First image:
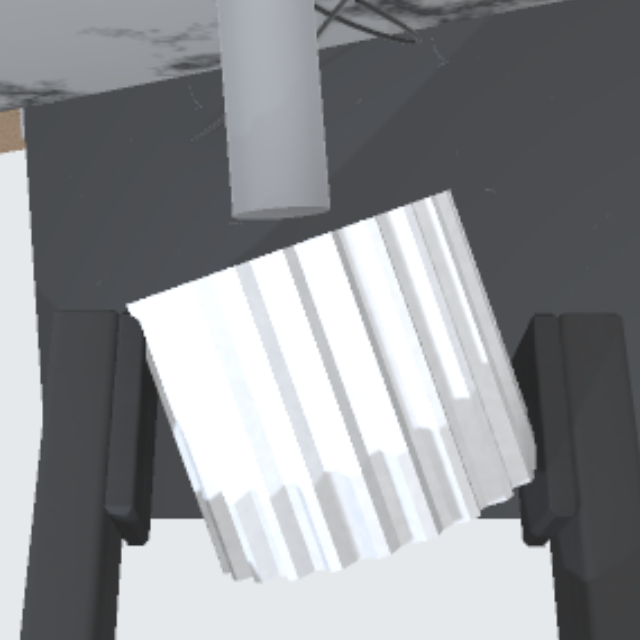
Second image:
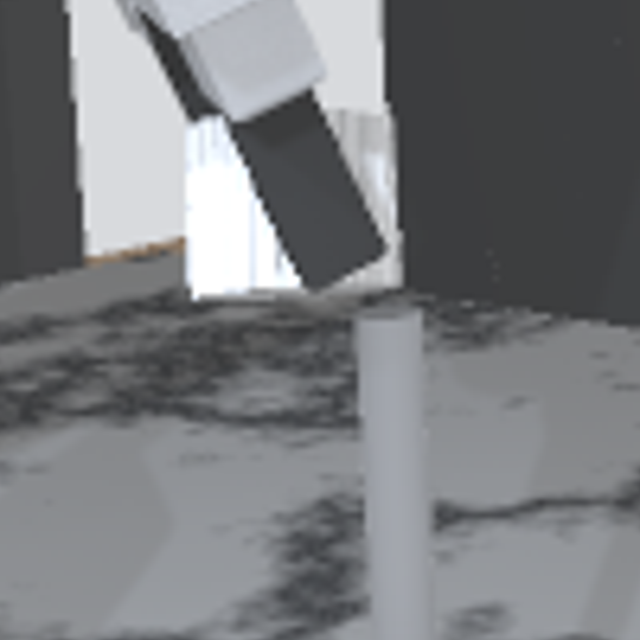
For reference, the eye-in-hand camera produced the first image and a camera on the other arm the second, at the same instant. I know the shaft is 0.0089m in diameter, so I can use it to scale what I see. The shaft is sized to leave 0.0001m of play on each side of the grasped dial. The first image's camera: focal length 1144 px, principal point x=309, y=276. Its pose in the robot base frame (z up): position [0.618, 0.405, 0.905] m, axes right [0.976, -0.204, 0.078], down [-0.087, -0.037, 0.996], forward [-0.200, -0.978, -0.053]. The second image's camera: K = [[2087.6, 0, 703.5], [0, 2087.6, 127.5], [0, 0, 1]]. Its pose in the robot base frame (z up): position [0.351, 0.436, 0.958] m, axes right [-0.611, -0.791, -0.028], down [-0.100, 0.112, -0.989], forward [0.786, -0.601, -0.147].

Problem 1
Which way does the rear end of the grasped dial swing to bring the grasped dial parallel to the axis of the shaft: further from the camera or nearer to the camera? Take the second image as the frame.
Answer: nearer

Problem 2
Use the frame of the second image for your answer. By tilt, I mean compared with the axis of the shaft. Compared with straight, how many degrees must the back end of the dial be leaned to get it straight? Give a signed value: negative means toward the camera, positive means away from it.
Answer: -16°

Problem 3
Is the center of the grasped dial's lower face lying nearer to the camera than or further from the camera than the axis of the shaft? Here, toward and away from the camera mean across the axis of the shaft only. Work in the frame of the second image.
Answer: nearer

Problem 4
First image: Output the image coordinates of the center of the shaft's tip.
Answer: x=281, y=213

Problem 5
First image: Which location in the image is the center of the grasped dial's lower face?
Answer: x=288, y=247

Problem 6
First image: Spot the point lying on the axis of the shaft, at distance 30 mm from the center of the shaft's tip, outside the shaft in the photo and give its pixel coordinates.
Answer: x=307, y=545

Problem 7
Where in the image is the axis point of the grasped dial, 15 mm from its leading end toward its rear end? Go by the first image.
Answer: x=351, y=422

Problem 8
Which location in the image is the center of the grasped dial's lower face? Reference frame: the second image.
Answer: x=297, y=292

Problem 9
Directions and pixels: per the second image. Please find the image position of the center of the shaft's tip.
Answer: x=388, y=312

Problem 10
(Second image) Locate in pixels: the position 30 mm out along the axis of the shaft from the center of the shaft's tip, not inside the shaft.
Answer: x=376, y=90

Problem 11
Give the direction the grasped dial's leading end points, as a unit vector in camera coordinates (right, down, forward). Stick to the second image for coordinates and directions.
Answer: [0.07, 0.99, -0.13]

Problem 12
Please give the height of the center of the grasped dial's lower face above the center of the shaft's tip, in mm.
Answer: 4

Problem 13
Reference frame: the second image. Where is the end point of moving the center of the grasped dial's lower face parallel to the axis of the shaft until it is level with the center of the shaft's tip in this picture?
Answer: x=299, y=322

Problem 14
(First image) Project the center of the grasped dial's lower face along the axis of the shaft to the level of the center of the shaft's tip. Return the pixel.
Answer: x=284, y=196

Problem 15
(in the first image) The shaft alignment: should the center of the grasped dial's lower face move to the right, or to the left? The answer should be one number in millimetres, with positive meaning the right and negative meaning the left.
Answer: 0
